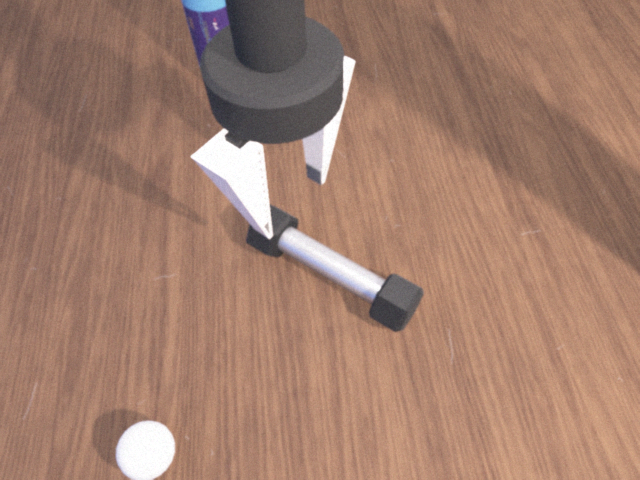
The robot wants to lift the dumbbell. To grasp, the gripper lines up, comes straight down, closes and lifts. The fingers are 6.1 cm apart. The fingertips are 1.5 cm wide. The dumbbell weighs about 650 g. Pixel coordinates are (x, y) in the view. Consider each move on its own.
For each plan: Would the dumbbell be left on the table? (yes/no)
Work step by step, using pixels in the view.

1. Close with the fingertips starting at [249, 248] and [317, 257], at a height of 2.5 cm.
Way in: a finger hits the dumbbell at [319, 251].
Answer: yes

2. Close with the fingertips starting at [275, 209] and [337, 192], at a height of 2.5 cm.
Way in: a finger hits the dumbbell at [273, 206].
Answer: yes

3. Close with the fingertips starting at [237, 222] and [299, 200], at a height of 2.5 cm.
Way in: clear.
The fingers overlap it by 1.6 cm from their tips.
They meet a corner or a slope.
That's too steep for friction to hold.
Answer: yes

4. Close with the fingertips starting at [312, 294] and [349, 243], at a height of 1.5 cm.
Way in: clear.
The fingers overlap it by 1.8 cm from their tips.
Width at the pads: 2.3 cm
Once gripped, the pads press on it head-on.
Weight: about 650 g
Center of mass: [331, 265], 0.1 cm horizontally from the middle of where it's gripped
The pads can hold that.
Answer: no

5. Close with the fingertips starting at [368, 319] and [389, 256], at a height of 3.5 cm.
Way in: clear.
The fingers overlap it by 0.6 cm from their tips.
They meet a corner or a slope.
That's too steep for friction to hold.
Answer: yes

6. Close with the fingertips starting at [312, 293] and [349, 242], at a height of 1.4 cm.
Way in: clear.
The fingers overlap it by 1.8 cm from their tips.
Width at the pads: 2.3 cm
Once gripped, the pads press on it head-on.
Weight: about 650 g
Center of mass: [331, 265], 0.1 cm horizontally from the middle of where it's gripped
The pads can hold that.
Answer: no
